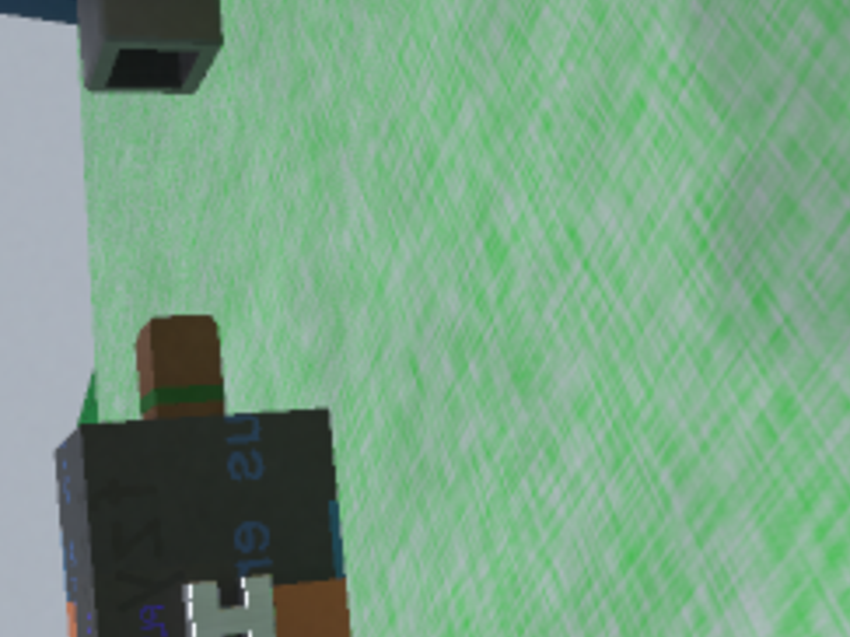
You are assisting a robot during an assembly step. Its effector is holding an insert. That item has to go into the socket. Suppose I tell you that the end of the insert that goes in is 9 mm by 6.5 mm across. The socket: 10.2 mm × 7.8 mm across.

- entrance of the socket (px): (152, 69)
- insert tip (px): (174, 322)
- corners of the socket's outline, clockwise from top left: (119, 48), (201, 51), (181, 88), (105, 86)
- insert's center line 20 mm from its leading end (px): (192, 527)
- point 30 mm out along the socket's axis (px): (178, 368)
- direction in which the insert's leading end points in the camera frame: [-0.10, -0.99, 0.08]
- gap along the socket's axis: 25 mm
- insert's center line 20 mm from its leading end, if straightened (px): (192, 527)
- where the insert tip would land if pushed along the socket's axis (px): (152, 69)

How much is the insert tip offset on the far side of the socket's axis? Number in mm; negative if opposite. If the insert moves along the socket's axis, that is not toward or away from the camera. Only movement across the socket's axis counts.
0
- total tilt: 0 degrees
